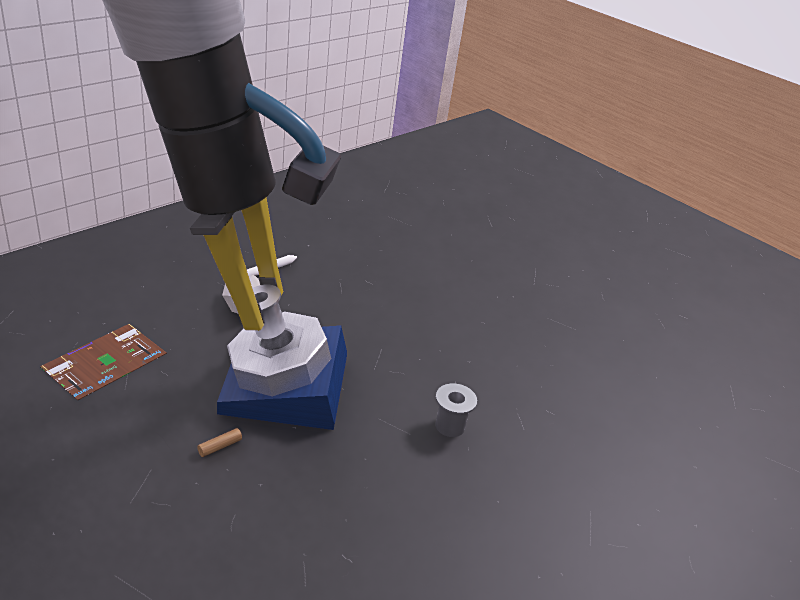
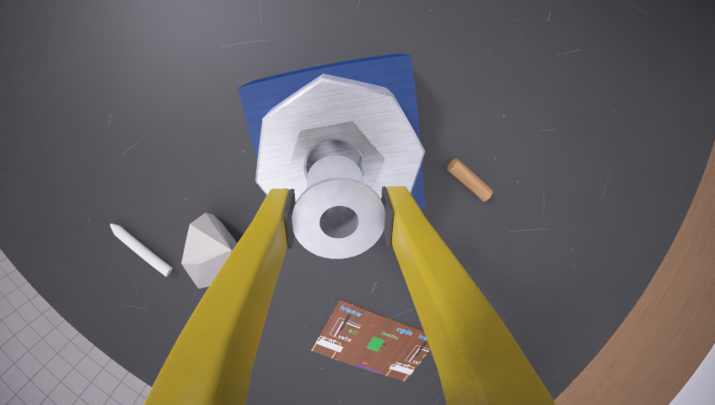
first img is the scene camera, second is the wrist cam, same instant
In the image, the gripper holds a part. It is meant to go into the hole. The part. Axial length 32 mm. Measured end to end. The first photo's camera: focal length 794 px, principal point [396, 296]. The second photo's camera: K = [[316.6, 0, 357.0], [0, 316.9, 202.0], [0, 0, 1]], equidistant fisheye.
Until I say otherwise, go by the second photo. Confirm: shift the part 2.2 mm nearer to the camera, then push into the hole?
No. Tilt the part's tail end 3° to the left, pivoting on its leading end. Then make that move, and slide it straight in.
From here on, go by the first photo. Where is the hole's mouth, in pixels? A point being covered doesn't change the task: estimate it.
[276, 338]
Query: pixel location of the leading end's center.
[270, 328]
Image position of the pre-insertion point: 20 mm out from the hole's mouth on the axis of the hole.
[270, 319]
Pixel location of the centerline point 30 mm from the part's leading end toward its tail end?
[260, 299]
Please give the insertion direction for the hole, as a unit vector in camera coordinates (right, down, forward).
[0.14, 0.81, 0.57]
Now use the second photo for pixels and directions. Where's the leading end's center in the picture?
[334, 181]
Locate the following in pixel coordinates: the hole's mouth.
[334, 168]
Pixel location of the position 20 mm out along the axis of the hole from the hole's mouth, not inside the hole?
[334, 186]
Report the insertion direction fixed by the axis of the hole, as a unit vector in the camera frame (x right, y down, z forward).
[-0.06, -0.48, 0.88]
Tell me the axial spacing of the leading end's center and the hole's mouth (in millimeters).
10.0 mm
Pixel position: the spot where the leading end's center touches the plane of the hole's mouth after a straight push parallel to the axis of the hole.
[334, 172]
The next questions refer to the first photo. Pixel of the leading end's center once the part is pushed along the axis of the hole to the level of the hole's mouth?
[273, 338]
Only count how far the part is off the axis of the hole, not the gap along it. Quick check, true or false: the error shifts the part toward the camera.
False
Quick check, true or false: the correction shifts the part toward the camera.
True
